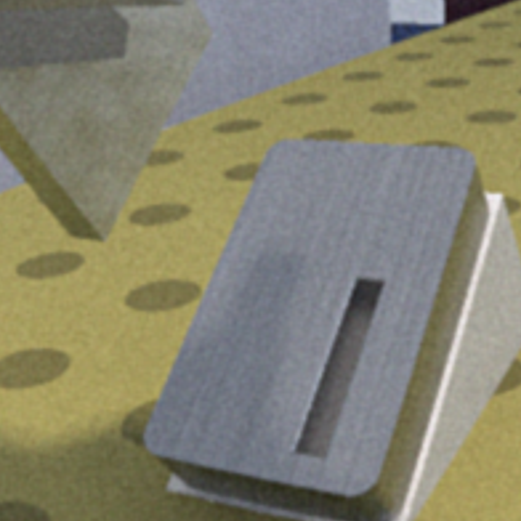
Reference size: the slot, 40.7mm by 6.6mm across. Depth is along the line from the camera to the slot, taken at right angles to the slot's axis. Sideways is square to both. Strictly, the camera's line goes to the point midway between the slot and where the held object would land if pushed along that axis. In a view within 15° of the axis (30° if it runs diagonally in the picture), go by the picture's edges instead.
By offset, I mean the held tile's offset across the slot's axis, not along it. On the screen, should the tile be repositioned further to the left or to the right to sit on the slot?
It should be repositioned further to the right.

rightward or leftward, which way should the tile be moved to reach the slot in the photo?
rightward
